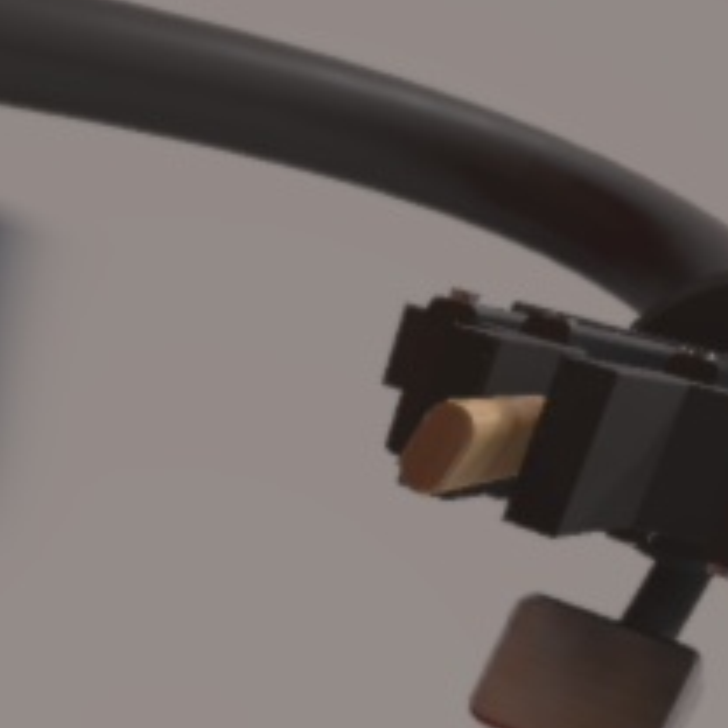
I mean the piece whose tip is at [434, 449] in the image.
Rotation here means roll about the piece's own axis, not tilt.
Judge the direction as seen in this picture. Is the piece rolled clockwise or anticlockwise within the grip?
clockwise
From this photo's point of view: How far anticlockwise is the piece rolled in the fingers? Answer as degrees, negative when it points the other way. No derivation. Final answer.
-17
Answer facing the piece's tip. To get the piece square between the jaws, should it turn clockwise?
no
